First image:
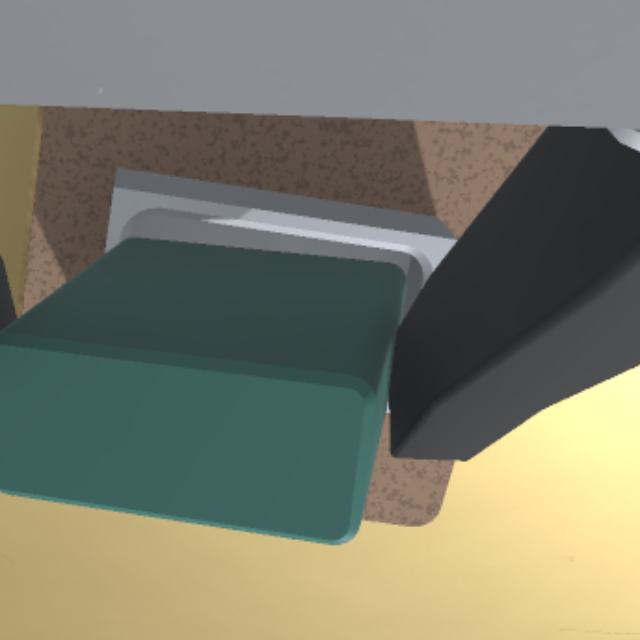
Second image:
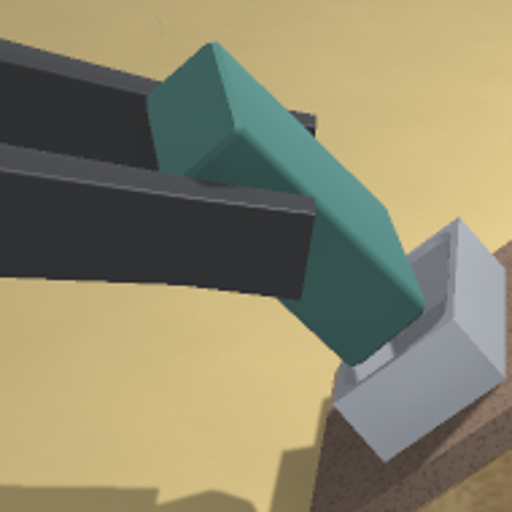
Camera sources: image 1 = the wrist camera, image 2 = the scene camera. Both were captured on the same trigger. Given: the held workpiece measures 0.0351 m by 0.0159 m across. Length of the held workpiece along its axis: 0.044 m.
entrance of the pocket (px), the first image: (268,306)
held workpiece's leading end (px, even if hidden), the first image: (254,312)
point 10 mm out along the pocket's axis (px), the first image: (275,331)
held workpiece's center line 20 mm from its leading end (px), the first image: (221,361)
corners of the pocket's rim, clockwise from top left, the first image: (132,212), (431,257), (395,394), (111,352)
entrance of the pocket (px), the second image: (399,305)
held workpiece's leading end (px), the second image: (370,286)
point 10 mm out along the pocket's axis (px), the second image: (359,260)
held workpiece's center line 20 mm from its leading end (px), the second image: (290,208)
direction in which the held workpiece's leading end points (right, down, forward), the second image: [0.68, 0.65, 0.35]
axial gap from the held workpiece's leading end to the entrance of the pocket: 6.1 mm
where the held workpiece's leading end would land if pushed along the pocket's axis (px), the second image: (395,314)
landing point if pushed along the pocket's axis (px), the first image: (251,298)
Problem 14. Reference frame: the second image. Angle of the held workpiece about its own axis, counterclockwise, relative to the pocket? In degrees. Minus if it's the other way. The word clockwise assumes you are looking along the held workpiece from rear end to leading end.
6
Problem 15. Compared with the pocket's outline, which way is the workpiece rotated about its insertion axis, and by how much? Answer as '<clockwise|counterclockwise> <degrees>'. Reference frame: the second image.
counterclockwise 6
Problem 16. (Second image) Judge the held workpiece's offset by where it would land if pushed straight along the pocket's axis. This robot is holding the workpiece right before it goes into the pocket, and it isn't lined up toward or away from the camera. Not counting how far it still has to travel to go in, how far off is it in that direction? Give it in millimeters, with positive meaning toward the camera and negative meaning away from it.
+2.0 mm
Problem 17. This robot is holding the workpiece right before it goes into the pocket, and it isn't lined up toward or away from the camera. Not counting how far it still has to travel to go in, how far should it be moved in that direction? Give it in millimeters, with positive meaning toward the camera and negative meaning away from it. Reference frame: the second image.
-2.0 mm
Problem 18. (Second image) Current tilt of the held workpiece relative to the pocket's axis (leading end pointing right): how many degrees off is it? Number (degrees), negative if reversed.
4
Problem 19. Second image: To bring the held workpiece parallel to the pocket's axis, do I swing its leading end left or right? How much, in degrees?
4 degrees left
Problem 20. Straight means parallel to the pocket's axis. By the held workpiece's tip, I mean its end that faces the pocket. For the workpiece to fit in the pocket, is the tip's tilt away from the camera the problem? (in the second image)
Yes
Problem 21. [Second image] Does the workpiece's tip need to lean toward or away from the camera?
It needs to lean toward the camera.
